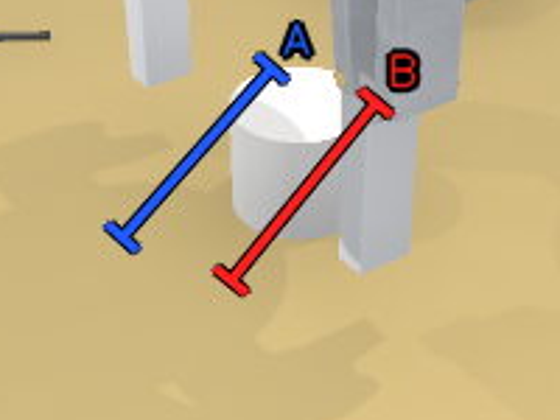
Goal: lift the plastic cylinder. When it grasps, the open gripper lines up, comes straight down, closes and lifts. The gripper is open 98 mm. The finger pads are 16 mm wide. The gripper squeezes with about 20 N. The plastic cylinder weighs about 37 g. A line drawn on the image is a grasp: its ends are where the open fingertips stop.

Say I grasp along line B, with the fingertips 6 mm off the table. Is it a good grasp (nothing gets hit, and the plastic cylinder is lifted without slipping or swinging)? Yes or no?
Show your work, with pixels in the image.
Open fingertips: (231, 280) and (376, 102)
Way in: clear.
The fingers overlap it by 28 mm from their tips.
Width at the pads: 39 mm
Once gripped, the pads press on it head-on.
Weight: about 37 g
Center of mass: (299, 151), 3 mm horizontally from the middle of where it's gripped
The pads can hold that.
Answer: Yes
